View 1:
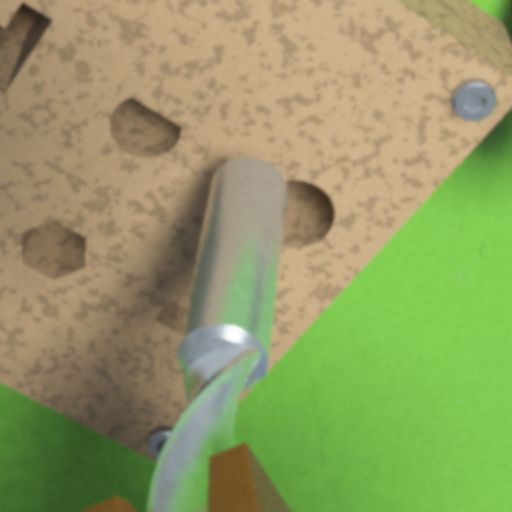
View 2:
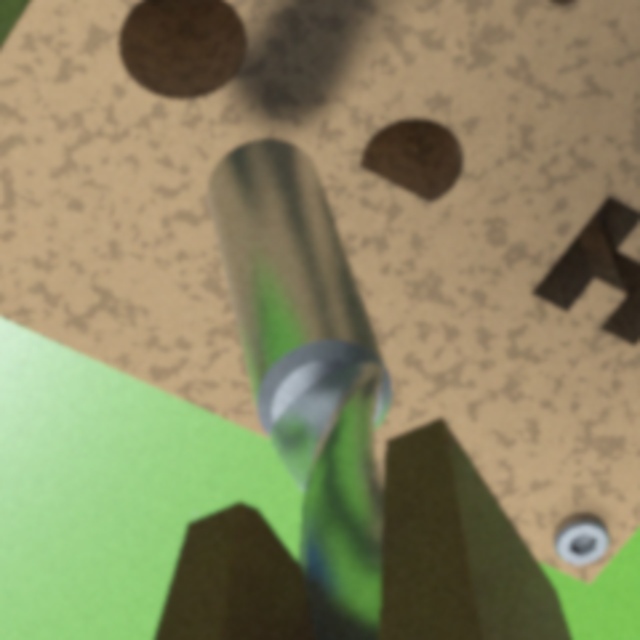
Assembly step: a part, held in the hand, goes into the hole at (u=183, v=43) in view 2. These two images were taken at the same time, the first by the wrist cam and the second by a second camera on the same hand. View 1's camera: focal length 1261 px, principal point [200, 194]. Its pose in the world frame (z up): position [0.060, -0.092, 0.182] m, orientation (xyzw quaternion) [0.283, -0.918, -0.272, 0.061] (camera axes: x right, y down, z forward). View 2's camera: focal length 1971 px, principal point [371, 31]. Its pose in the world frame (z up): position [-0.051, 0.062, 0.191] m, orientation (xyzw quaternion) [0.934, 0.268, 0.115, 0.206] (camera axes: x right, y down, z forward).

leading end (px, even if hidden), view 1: [250, 185]
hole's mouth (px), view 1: [294, 214]
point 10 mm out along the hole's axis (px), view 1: [295, 252]
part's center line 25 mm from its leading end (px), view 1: [232, 298]
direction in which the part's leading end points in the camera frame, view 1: [0.12, -0.57, 0.81]
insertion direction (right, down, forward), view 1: [0.04, -0.53, 0.85]
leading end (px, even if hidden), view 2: [262, 184]
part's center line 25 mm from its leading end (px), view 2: [303, 323]
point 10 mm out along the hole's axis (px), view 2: [185, 93]
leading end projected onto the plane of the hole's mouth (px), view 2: [257, 137]
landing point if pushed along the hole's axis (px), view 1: [250, 152]

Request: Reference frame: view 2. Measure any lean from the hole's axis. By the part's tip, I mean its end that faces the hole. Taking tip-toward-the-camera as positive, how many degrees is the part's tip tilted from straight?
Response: -2.9 degrees

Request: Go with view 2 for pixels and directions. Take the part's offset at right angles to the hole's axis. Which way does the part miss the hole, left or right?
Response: right

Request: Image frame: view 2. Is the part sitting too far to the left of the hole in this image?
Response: No

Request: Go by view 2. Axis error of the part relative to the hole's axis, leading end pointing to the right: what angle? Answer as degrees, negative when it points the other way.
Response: -4.7

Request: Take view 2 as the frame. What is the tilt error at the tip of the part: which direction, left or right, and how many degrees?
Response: Left, 4.7°

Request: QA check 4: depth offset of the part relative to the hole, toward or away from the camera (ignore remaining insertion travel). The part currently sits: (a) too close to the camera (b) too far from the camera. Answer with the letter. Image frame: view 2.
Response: b

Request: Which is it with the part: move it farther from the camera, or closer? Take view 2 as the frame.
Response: Move it closer to the camera, 11.0 mm.

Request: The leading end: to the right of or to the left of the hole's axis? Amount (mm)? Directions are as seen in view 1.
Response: left, 6.4 mm
